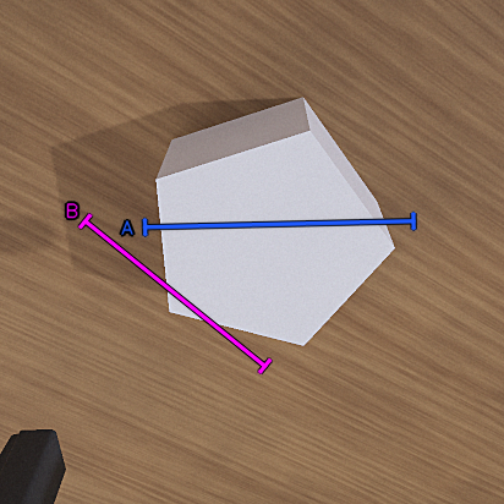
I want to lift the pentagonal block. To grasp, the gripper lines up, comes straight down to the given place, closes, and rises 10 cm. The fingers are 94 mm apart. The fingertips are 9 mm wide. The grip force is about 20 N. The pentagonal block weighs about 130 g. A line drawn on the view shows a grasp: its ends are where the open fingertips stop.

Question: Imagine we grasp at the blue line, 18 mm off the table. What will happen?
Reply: It's held firmly, and lifts cleanly.
